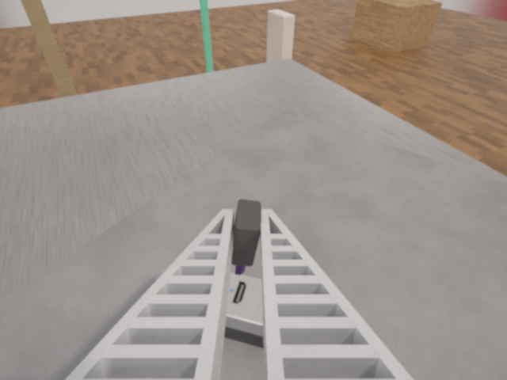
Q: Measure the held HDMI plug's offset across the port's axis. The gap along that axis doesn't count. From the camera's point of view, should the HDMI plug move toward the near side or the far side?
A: Toward the far side.
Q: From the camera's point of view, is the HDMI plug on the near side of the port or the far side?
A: The near side.
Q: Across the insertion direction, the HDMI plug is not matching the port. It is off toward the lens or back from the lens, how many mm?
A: Toward the lens, 7.8 mm.
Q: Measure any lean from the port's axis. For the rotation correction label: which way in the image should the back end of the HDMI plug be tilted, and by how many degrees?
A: Left, 7.9°
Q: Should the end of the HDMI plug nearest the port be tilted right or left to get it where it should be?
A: right
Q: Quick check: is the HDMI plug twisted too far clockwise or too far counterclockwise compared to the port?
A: counterclockwise
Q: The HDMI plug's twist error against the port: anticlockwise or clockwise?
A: The twist error is anticlockwise.
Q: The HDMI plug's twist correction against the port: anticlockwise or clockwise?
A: The twist correction is clockwise.
